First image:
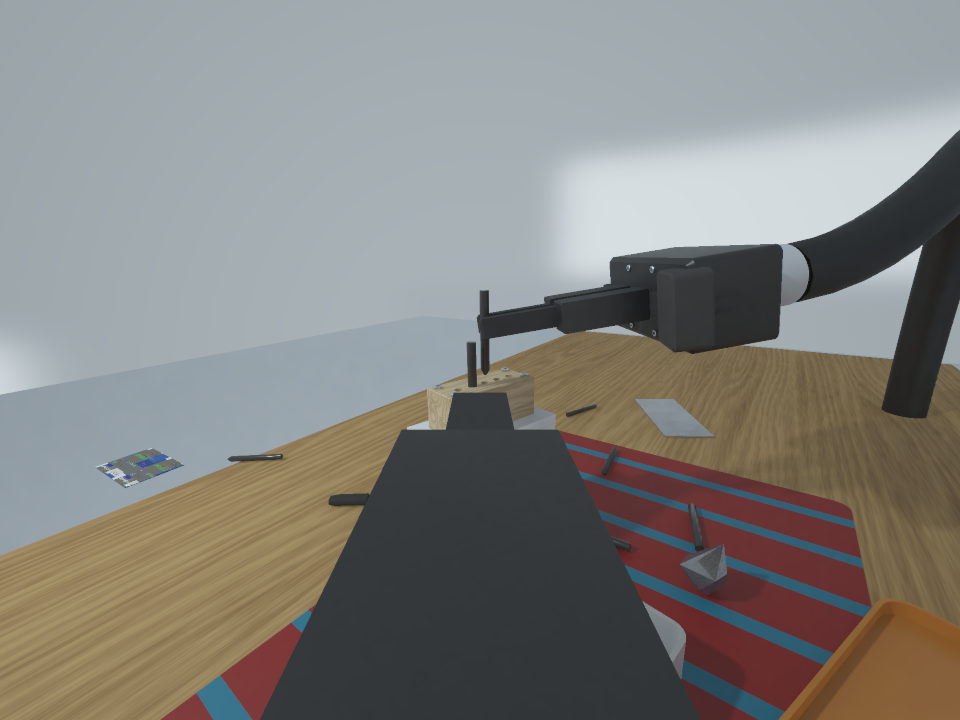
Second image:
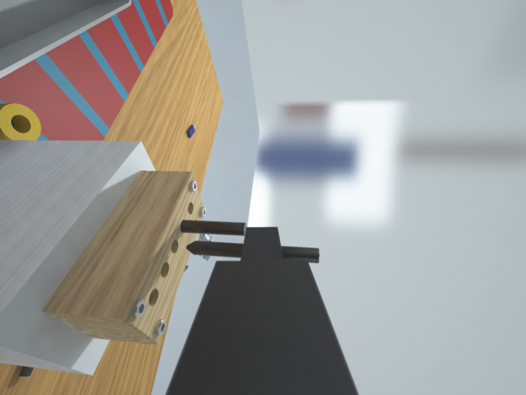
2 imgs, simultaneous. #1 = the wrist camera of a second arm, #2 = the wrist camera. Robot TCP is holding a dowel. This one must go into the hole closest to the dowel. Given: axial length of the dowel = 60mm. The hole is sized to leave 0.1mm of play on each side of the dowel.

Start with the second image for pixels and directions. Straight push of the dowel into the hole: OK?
Yes. It's lined up and straight, so slide it straight in.
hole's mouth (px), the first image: (485, 382)
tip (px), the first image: (485, 374)
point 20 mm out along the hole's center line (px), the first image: (484, 355)
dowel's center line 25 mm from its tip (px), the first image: (484, 340)
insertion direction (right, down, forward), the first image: [0.03, 0.97, 0.25]
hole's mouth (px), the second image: (174, 246)
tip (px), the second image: (187, 247)
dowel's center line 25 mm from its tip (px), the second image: (239, 250)
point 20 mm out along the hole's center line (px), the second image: (216, 248)
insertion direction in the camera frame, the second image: [-0.99, -0.03, 0.12]
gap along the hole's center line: 6.1 mm
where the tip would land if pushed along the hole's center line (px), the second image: (174, 246)
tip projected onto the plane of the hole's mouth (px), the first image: (485, 382)
